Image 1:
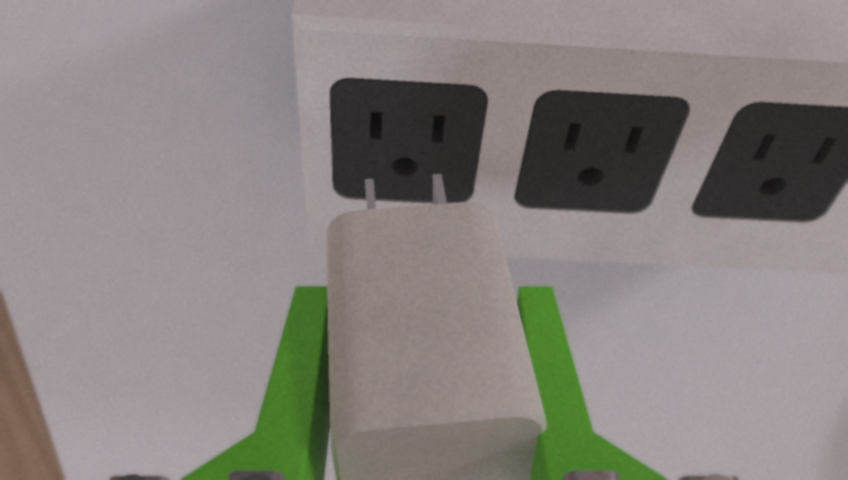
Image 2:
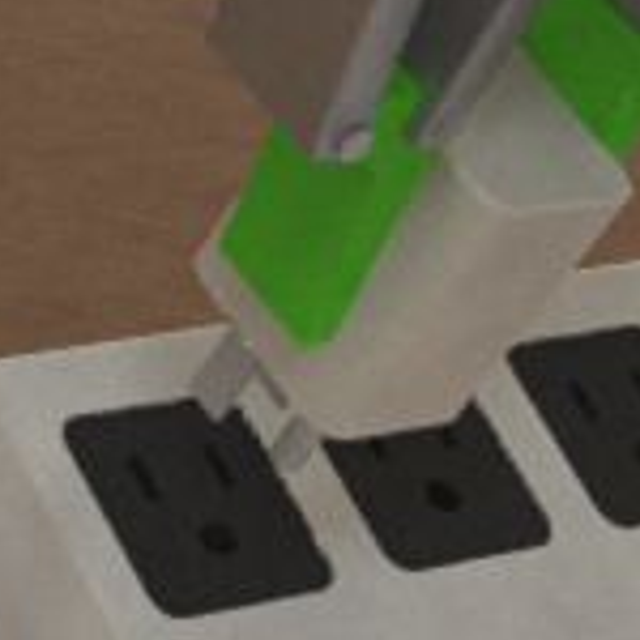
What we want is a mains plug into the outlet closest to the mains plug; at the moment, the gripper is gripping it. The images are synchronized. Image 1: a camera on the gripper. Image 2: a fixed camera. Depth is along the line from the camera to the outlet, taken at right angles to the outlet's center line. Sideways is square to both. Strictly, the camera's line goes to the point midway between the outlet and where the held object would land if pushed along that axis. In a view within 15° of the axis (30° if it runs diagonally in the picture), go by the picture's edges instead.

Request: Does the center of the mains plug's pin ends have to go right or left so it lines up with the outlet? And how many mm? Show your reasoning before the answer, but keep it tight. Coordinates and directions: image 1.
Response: Leading end at [404, 208], outlet at [406, 146]
Gap along the axis ≈ 17.5 mm
Pushed straight in, it lands at [406, 147]
Its miss has a component of 0.2 px right
Scale that way ≈ 4.8 px/mm
Offset = 0.2 / 4.8 = 0.0 mm
Answer: 0.0 mm
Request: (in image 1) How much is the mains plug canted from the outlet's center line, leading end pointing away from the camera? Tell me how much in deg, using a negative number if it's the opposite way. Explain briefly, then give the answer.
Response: If it were straight, the mains plug would be seen about 47° from end-on
It's seen about 42° from end-on
Its back end leans 47 - 42 = 5° closer to the camera, so its leading end points farther from the camera
Answer: 5
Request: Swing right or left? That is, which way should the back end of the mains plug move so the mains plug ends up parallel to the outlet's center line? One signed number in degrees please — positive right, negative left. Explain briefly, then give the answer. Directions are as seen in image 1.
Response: Leading end at [404, 208]
50 mm back along its center line: [433, 434]
If it were straight, that would be at [395, 448]
The difference has a component of 36.9 px right
At about 6.69 px/mm, that's 36.9 / 6.69 = 5.5 mm
Its back end leans asin(5.5 / 50) = 6° that way, so its leading end points left
Answer: -6
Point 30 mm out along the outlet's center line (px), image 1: [402, 256]
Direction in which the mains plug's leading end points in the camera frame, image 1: [-0.10, -0.70, 0.71]
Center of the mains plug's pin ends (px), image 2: [258, 427]
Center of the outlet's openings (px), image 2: [198, 503]
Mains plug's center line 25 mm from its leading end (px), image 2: [355, 296]
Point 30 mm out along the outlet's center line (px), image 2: [300, 369]
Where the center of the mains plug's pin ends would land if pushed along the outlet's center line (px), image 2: [199, 504]
